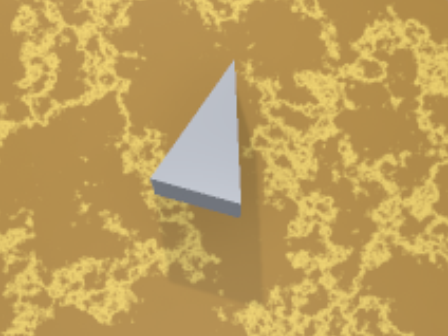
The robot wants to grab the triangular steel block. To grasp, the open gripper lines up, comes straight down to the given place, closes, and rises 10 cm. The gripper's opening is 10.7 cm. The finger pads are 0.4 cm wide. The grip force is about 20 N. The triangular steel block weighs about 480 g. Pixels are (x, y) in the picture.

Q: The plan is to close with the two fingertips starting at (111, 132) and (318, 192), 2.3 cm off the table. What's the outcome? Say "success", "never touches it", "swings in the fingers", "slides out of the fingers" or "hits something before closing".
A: success
